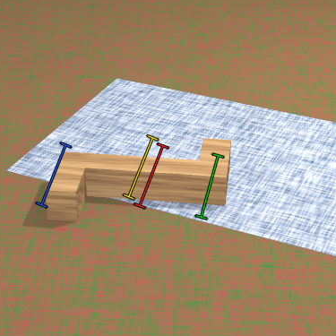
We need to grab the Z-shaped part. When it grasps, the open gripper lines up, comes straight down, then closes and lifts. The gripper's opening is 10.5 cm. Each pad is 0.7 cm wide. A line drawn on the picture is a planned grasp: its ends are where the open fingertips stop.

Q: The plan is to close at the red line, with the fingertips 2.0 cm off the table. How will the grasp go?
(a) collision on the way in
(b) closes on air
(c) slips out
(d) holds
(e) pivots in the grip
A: d
